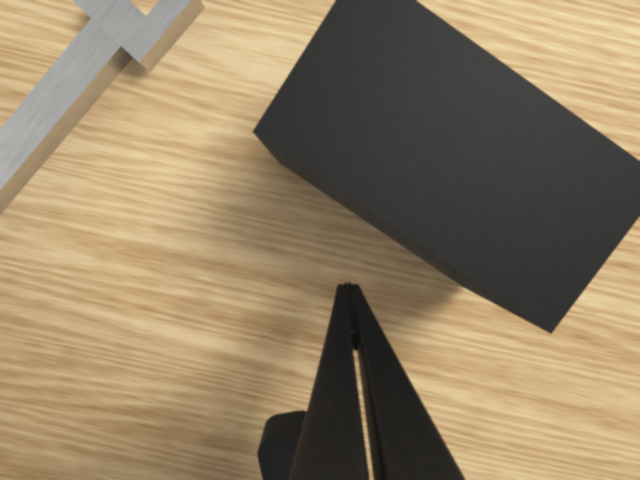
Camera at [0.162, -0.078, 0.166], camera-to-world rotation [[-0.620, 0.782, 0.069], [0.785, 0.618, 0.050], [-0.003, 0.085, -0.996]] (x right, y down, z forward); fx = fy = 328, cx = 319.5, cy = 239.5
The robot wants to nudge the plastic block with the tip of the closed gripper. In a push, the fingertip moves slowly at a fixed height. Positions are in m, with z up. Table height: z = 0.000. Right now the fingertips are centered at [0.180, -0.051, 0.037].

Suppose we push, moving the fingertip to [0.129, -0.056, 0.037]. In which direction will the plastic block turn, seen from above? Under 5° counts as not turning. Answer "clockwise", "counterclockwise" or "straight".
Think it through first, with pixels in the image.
The push goes from [347, 290] to [420, 180].
In the image, it goes mostly up.
The center of mass is at [426, 169]. Projected to the push's height, it's at [431, 167].
The push's line passes through the center of mass.
Pushing up, through the center of mass, slides it with almost no turn.
Answer: straight

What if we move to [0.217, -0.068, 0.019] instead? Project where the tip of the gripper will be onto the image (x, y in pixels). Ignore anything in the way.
[265, 320]

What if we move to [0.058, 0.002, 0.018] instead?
[610, 138]

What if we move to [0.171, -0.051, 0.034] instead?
[361, 270]
